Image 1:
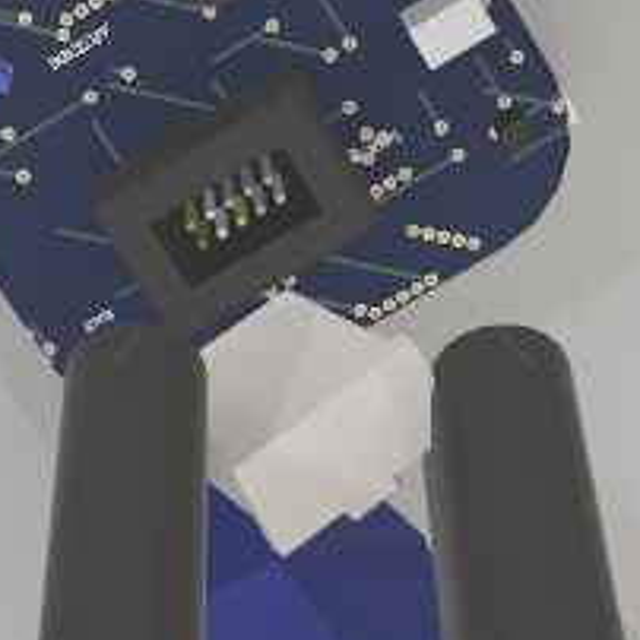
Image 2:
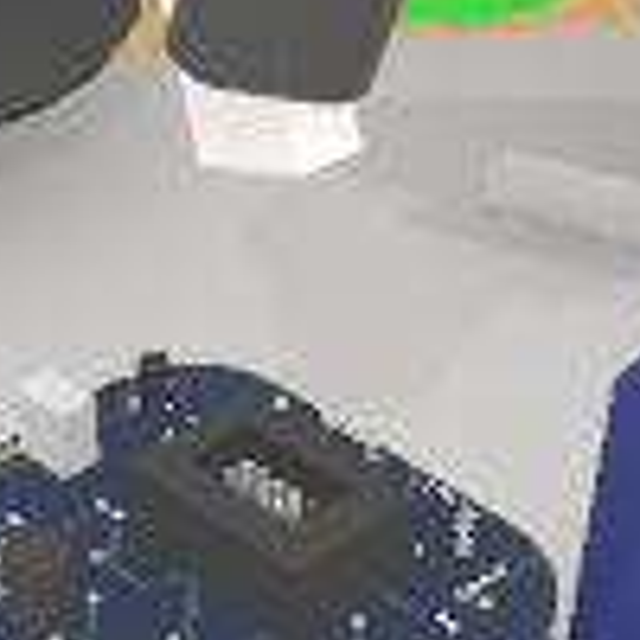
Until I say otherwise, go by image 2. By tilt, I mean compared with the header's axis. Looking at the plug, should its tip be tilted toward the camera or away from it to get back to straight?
away
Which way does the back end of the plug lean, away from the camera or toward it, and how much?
Away from the camera, 17 degrees.
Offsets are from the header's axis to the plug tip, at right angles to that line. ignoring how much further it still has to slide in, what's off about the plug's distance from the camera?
it's too close
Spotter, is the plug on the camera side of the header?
Yes
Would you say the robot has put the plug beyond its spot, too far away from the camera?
No
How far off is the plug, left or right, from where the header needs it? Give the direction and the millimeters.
1.6 mm right
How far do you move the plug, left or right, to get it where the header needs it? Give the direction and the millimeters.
1.6 mm left
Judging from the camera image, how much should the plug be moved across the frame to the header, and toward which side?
1.6 mm toward the left
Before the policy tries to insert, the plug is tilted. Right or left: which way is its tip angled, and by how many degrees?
Right, 11 degrees
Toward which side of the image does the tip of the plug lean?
Right
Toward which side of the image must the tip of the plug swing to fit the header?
Left
